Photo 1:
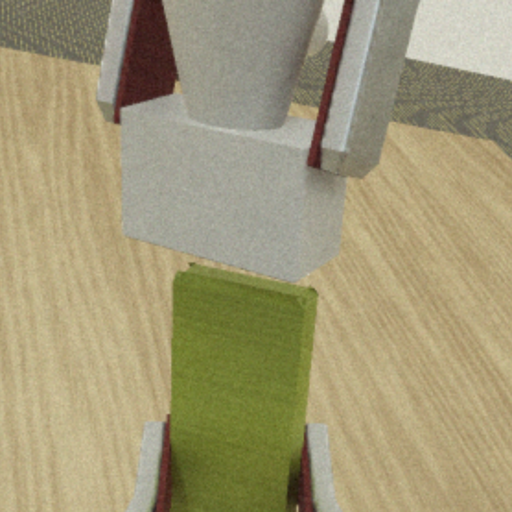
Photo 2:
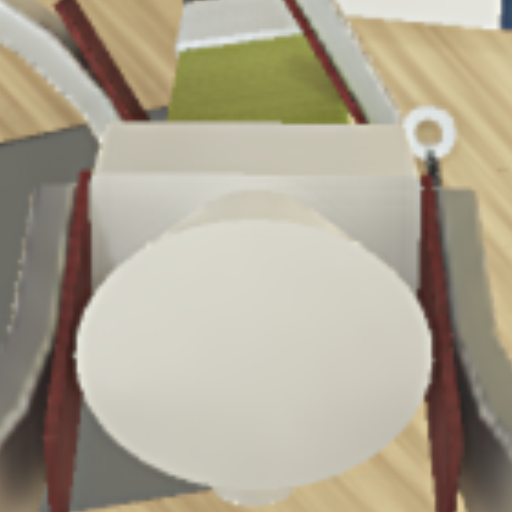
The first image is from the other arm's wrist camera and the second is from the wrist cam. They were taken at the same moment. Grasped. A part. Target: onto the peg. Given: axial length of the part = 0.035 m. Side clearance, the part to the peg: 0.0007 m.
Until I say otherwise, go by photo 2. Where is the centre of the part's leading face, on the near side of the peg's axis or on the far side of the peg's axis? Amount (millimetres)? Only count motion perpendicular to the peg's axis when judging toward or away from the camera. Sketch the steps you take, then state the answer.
Photo 2: leading end at (256, 191), peg at (259, 226)
Photo 1: leading end at (229, 245), peg at (245, 279)
Let g be the gap along the axis, d the offset away from photo 2's camera, and s the offset to the right in photo 2
s ≈ -0.3 mm
In photo 2 it looks -2.8 mm out along the axis: 0.31 g + 0.95 d = -2.8
In photo 1 it looks 3.8 mm out along the axis: 0.93 g + 0.33 d + 0.19 s = 3.8
Solving: g = 5.9 mm, d = -4.9 mm
Final answer: Near side, 4.9 mm

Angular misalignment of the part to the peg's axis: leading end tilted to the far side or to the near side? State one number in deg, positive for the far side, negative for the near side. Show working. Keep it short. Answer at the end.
If it were straight, the part would be seen about 17° from end-on
It's seen about 17° from end-on
Its rear end leans 17 - 17 = 0°
Final answer: 0

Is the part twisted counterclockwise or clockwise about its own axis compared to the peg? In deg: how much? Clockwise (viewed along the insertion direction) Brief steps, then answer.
Across its leading end, its midline runs from (106, 190) to (404, 192)
Matched to the peg, that would run from (108, 211) to (403, 171)
So it's rolled about 9° clockwise
Final answer: Clockwise, 9°

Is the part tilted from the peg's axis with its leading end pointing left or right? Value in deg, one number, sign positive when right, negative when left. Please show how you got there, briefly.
Leading end at (256, 191)
30 mm back along its center line: (254, 327)
If it were straight, that would be at (254, 327)
The difference has a component of 0.2 px right
At about 15.43 px/mm, that's 0.2 / 15.43 = 0.0 mm
Its rear end leans asin(0.0 / 30) = 0° that way
Final answer: 0
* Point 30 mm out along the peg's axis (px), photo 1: (260, 19)
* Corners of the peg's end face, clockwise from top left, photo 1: (173, 272), (191, 259), (318, 286), (304, 300)
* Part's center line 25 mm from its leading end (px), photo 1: (240, 15)
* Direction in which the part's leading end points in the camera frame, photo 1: [-0.05, 0.85, 0.53]
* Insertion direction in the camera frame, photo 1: [-0.05, 0.85, 0.53]
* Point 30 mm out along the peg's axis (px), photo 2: (259, 361)
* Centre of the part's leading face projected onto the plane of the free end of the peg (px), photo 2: (256, 170)
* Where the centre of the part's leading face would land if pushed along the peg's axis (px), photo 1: (227, 292)
